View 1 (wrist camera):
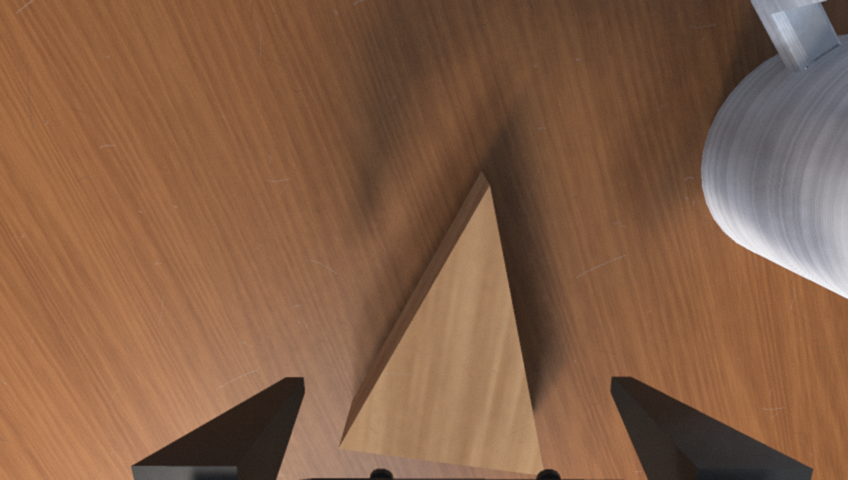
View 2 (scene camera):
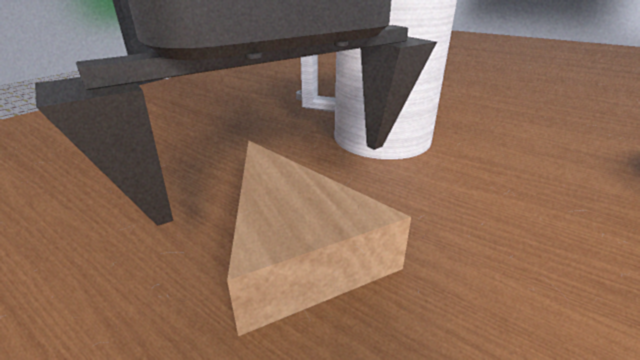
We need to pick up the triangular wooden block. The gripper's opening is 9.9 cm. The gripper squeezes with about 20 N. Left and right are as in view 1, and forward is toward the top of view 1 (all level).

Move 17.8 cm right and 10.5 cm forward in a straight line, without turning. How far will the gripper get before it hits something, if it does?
About 4.2 cm
